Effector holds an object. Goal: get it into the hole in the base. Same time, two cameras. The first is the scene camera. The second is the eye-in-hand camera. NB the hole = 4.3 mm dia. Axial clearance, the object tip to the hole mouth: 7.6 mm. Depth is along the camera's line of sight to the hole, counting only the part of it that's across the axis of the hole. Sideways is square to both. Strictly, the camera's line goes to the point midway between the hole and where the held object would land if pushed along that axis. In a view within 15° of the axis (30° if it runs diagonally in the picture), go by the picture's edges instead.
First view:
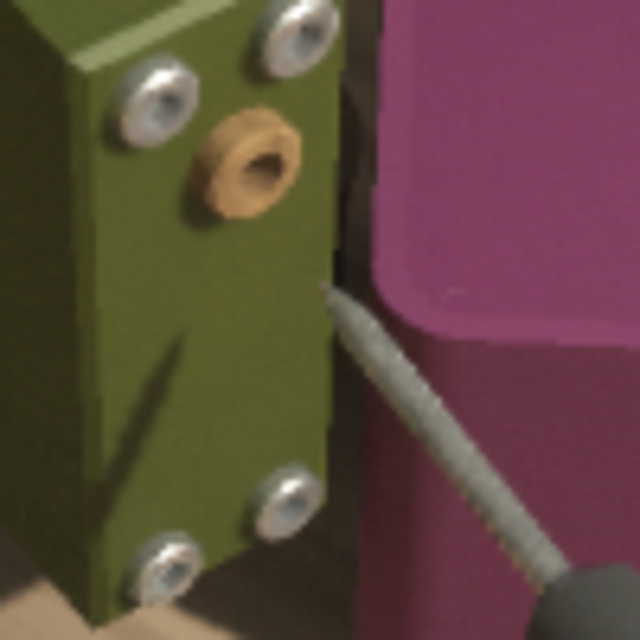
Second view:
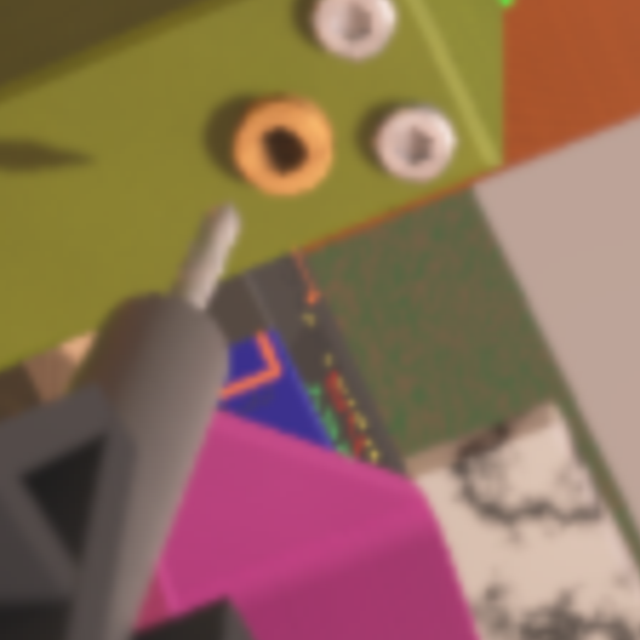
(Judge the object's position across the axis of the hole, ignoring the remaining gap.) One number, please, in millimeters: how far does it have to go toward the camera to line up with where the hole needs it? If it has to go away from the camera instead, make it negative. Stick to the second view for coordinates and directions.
+2.5 mm
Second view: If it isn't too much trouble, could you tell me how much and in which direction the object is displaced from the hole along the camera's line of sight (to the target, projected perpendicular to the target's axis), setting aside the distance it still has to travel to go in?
2.5 mm away from the camera
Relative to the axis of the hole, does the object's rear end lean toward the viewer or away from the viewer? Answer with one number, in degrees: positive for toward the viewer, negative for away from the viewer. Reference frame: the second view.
5
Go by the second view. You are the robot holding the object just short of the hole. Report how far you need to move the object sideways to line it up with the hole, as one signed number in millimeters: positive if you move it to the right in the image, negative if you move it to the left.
+3.1 mm
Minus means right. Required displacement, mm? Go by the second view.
-3.1 mm
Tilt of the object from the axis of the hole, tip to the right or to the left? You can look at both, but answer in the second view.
right
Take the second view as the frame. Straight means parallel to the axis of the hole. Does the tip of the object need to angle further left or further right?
Further left
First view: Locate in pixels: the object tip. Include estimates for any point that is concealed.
(322, 284)
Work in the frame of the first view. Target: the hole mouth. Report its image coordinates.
(259, 177)
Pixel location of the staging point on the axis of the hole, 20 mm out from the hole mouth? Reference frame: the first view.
(435, 357)
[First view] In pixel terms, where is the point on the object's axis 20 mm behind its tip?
(475, 479)
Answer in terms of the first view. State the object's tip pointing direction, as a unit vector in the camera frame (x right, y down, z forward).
[-0.52, -0.68, 0.52]
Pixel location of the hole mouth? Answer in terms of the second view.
(281, 151)
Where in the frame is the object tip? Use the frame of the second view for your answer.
(228, 205)
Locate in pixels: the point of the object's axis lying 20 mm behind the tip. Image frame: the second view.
(190, 290)
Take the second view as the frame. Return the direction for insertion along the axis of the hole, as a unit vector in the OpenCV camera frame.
[-0.06, -0.55, 0.84]
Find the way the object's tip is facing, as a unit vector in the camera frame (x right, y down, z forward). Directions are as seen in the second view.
[-0.03, -0.46, 0.89]
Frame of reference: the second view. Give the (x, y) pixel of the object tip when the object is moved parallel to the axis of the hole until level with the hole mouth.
(237, 168)
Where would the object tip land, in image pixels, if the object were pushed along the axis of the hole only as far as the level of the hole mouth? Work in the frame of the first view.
(257, 218)
